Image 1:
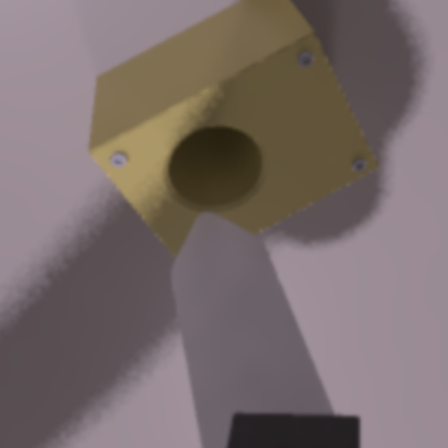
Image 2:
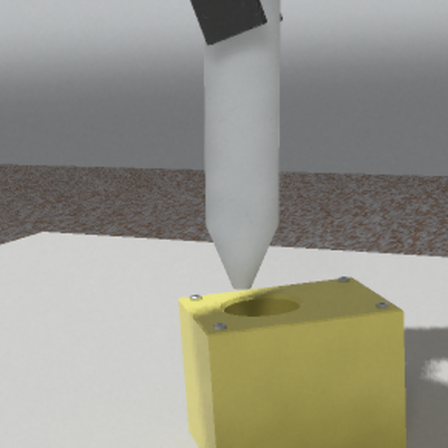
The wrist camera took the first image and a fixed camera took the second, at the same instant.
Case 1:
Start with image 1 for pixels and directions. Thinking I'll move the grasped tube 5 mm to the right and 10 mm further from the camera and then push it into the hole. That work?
Not yet. That move goes the wrong way. Swing the grasped tube's rear end 3.5° to the left, pivoting on its tip. Move the grasped tube 5 mm to the right and 10 mm nearer to the camera. Then slide it straight in.
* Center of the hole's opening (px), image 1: [216, 169]
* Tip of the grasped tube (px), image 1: [207, 221]
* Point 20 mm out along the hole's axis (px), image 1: [226, 210]
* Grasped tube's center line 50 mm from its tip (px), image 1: [246, 353]
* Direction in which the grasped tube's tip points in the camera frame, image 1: [-0.34, -0.43, 0.84]
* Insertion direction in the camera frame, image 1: [-0.28, -0.46, 0.84]
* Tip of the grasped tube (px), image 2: [242, 287]
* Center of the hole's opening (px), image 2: [261, 304]
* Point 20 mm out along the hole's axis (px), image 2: [258, 248]
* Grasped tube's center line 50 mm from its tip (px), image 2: [242, 138]
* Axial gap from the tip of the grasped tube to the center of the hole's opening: 9 mm
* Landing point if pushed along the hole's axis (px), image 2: [243, 313]
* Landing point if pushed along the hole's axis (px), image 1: [203, 202]
